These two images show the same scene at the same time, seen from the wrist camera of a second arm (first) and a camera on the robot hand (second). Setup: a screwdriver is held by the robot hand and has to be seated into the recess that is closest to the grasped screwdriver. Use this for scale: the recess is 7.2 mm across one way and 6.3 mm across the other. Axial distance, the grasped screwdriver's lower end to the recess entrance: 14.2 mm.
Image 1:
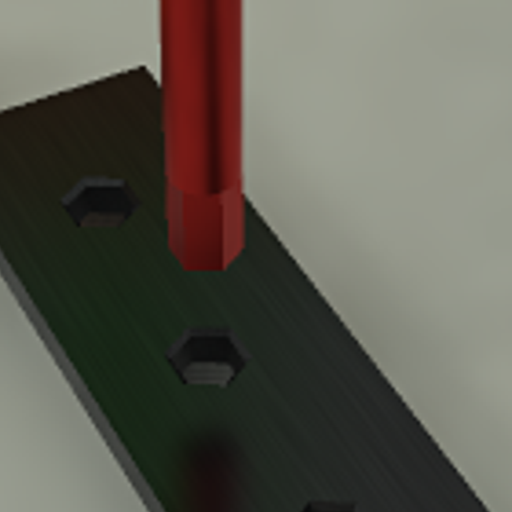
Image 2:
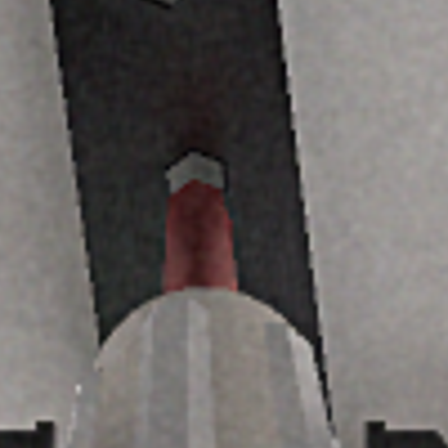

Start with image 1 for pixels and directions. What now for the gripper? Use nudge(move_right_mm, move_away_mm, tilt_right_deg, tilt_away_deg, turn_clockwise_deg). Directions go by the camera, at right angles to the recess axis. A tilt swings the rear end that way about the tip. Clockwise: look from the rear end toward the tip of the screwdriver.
nudge(0.0, -0.1, 0, 0, 0)

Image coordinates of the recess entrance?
(208, 355)

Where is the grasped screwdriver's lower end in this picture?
(205, 250)

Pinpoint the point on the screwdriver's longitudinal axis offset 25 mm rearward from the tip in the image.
(201, 29)

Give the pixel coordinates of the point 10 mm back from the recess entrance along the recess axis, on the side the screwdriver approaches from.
(206, 283)

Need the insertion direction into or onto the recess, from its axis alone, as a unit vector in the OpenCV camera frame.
[-0.02, 0.64, 0.77]

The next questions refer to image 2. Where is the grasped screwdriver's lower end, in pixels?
(197, 207)

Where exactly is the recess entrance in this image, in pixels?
(196, 183)

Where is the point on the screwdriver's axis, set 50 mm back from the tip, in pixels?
(201, 313)

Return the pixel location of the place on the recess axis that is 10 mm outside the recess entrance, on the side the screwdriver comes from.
(197, 199)

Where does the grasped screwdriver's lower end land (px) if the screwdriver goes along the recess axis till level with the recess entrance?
(196, 183)

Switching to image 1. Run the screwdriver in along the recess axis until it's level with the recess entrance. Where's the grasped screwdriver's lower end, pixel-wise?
(207, 355)
